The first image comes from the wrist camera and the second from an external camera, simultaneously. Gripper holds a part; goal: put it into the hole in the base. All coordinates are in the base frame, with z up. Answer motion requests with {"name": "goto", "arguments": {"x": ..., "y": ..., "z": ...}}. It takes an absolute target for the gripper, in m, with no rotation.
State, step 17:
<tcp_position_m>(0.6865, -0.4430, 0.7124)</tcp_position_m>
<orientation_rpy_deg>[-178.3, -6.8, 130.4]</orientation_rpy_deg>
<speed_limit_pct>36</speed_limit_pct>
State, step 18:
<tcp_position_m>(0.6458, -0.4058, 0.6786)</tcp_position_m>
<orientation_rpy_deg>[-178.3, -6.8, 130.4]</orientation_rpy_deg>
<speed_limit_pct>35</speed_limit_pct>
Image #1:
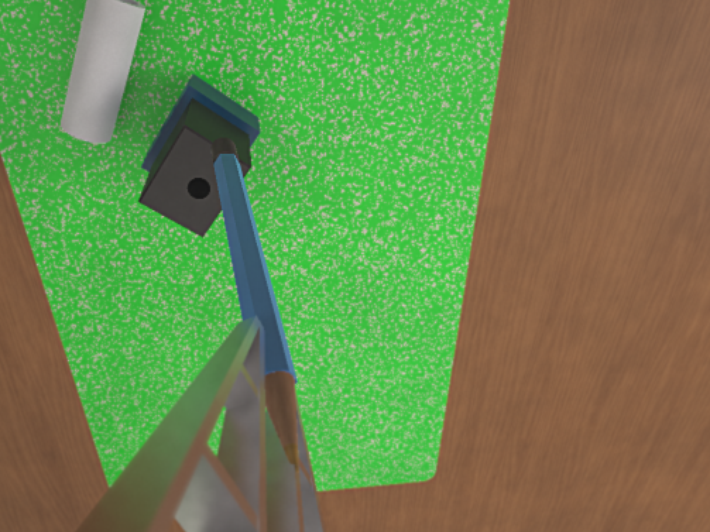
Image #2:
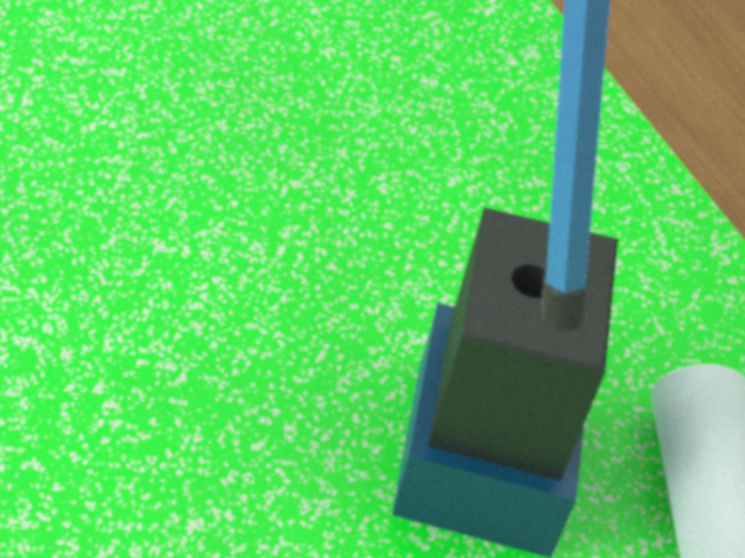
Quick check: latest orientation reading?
[-178.3, -6.8, 130.4]

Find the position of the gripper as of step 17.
(0.6865, -0.4430, 0.7124)
